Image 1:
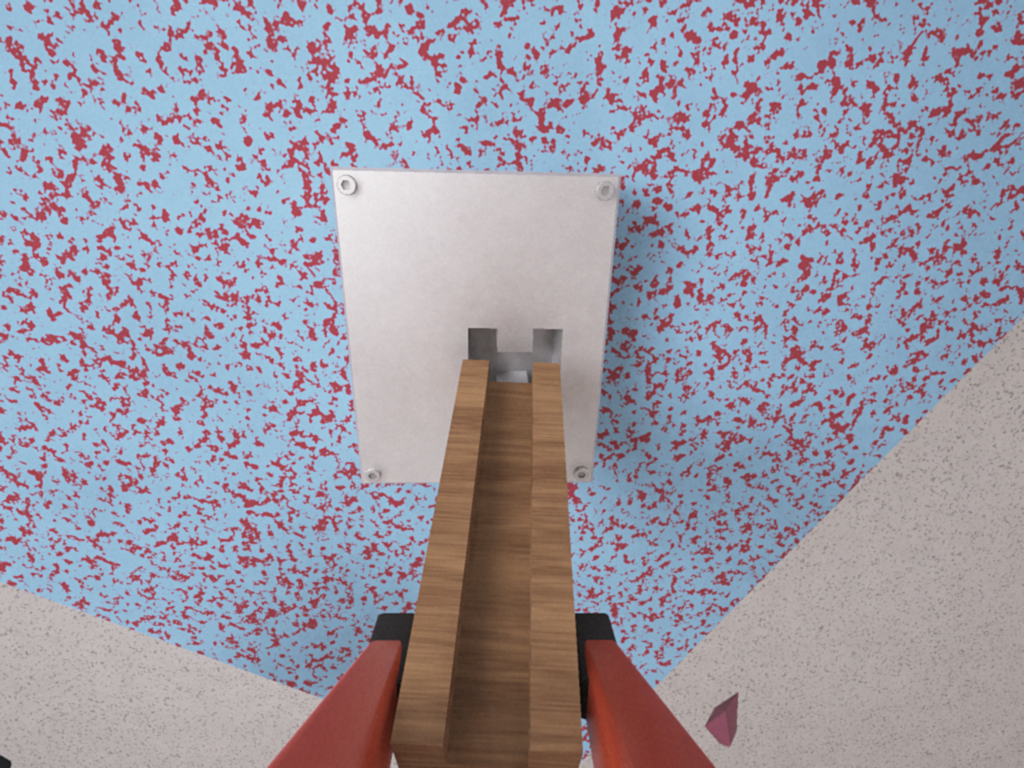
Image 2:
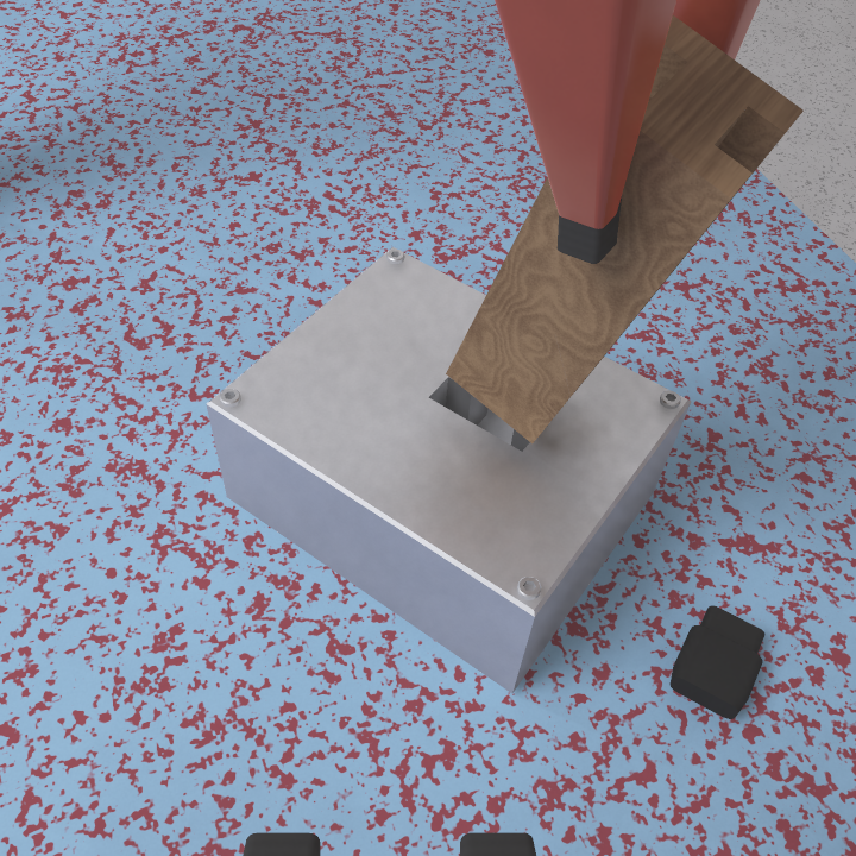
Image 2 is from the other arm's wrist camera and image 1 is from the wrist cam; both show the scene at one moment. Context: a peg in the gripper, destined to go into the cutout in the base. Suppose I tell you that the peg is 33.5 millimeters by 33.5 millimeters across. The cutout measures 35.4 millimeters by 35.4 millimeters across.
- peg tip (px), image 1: [510, 398]
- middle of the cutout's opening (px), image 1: [514, 373]
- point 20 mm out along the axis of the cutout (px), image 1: [517, 393]
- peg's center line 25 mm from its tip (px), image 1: [507, 447]
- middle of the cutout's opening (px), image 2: [505, 390]
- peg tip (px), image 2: [519, 373]
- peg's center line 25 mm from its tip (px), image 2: [547, 332]
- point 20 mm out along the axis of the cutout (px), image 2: [512, 347]
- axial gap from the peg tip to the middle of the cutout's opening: 13.1 mm
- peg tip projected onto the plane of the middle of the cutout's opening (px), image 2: [514, 401]
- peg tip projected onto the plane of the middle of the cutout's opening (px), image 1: [508, 384]
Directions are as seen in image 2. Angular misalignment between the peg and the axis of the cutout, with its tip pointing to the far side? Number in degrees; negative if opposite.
11
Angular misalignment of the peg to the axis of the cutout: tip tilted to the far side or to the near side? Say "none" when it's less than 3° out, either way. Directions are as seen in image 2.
far side
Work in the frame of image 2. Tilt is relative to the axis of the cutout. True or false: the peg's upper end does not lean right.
false
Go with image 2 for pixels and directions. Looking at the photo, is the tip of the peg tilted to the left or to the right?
To the left.
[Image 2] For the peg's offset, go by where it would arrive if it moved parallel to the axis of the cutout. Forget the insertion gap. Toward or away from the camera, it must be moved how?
Away from the camera
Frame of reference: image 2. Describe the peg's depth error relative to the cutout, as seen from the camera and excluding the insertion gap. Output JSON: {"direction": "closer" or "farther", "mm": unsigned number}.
{"direction": "closer", "mm": 4.0}
